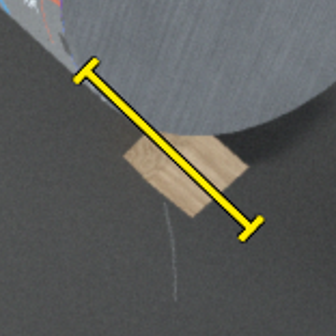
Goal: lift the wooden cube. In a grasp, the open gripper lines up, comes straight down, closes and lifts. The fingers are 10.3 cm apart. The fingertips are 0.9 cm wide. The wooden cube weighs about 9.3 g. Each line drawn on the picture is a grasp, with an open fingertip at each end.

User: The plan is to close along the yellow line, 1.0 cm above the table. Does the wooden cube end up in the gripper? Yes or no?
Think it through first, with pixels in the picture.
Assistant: Open fingertips: (85, 70) and (251, 228)
Way in: clear.
The fingers overlap it by 1.5 cm from their tips.
Width at the pads: 2.5 cm
Once gripped, the pads press on it head-on.
Weight: about 9.3 g
Center of mass: (183, 161), 0.1 cm horizontally from the middle of where it's gripped
The pads can hold that.
Answer: Yes
